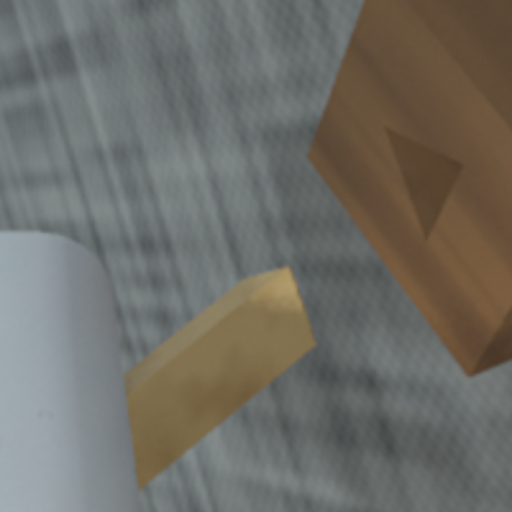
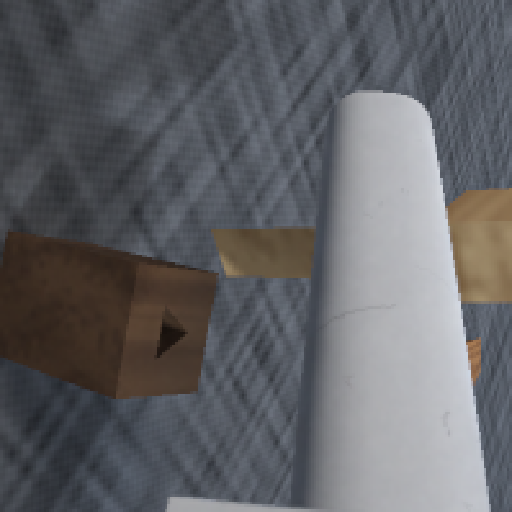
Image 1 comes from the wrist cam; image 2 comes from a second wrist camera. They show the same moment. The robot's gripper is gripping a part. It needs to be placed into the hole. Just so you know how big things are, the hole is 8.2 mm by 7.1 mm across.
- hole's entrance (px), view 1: (423, 177)
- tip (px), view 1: (286, 293)
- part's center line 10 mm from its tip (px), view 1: (184, 375)
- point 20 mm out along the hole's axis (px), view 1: (158, 277)
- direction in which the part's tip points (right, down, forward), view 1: [0.76, -0.58, 0.29]
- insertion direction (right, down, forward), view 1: [0.89, -0.33, 0.31]
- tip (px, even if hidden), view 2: (226, 246)
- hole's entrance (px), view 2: (169, 332)
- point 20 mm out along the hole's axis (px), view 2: (287, 364)
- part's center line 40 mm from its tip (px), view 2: (463, 245)
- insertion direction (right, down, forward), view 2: [-0.90, -0.11, 0.41]
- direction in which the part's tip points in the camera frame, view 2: [-0.80, 0.08, 0.59]
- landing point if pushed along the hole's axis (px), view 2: (197, 240)
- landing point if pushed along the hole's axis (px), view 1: (347, 269)

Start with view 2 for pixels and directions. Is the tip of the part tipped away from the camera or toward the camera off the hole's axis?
away

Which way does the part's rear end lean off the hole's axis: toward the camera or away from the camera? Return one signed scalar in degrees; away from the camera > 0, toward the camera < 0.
-15

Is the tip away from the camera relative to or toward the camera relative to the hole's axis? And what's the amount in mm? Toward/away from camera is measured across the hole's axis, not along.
away, 1.6 mm

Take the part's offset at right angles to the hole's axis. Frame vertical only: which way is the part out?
Toward the top

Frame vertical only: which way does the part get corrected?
Toward the bottom

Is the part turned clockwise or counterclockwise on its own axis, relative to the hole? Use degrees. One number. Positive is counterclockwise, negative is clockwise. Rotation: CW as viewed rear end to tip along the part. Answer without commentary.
+30

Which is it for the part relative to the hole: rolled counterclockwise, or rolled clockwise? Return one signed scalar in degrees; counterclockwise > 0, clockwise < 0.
+30

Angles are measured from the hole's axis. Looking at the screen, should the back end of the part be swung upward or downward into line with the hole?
downward

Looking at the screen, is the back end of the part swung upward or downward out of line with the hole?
upward
